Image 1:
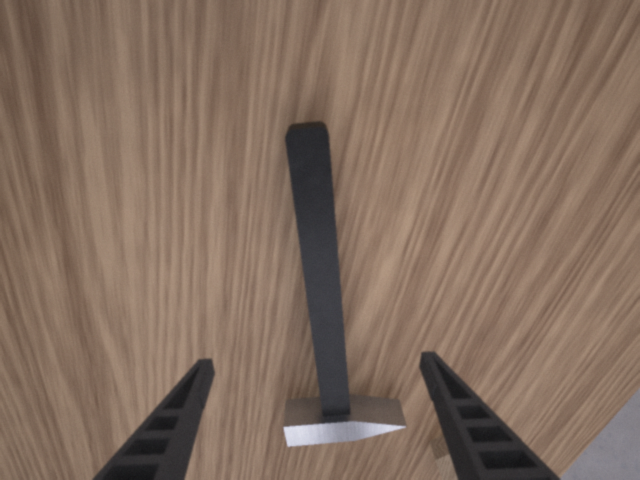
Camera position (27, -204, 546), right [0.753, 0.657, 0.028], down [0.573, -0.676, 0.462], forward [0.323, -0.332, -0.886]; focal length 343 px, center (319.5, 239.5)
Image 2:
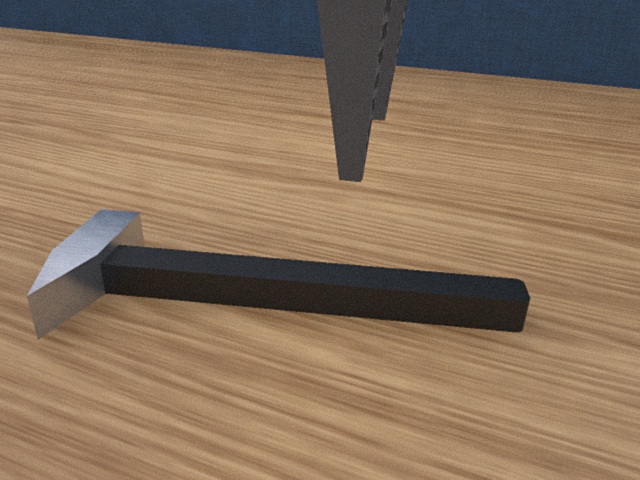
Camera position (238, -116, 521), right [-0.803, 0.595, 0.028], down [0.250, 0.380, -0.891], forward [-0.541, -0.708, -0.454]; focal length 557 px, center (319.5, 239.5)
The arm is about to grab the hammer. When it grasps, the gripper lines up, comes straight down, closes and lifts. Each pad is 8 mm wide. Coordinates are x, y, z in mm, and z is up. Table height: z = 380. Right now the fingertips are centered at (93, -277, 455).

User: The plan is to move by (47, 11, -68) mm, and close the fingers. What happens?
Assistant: A finger hits the hammer on the way in.
